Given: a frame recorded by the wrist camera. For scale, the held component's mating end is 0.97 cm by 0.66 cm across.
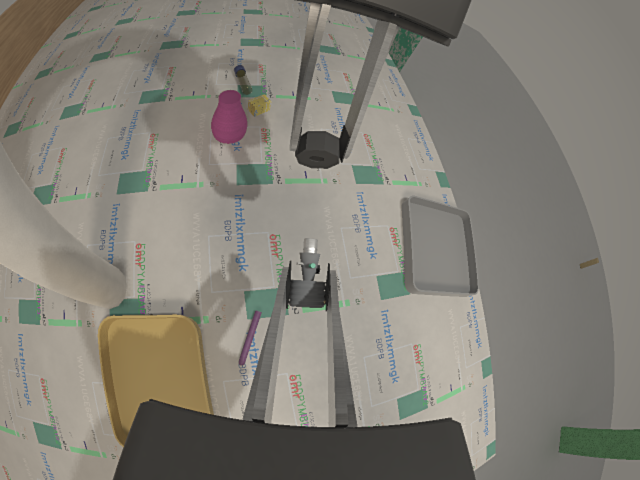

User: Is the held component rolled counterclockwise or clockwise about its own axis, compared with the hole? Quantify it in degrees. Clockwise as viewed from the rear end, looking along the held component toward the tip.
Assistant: Unclear from this view: probably between 18° clockwise and 15° counterclockwise. A closer look or another angle would help.

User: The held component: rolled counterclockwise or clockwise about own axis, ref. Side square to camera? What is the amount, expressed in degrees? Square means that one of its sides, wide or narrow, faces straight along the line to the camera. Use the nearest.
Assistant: Unclear from this view: somewhere between 30° clockwise and 3° counterclockwise. A closer look or another angle would help.

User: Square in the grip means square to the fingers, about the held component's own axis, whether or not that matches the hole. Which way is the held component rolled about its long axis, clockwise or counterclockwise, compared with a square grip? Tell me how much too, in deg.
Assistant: Unclear from this view: somewhere between 34° clockwise and 1° clockwise. I'd look again from closer, or from another side.

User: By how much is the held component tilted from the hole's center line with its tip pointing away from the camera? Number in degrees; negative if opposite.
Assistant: 0

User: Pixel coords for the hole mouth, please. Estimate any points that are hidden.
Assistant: (316, 159)

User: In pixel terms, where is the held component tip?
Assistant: (310, 239)

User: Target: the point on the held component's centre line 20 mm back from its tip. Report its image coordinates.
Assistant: (309, 268)

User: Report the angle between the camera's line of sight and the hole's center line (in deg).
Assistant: 63

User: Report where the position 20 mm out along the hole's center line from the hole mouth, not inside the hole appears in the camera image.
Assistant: (315, 183)

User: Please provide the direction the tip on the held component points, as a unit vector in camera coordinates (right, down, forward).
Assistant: [0.06, -0.98, 0.16]

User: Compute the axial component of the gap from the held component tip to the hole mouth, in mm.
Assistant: 60.8

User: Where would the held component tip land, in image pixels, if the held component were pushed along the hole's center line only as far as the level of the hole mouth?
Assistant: (316, 159)
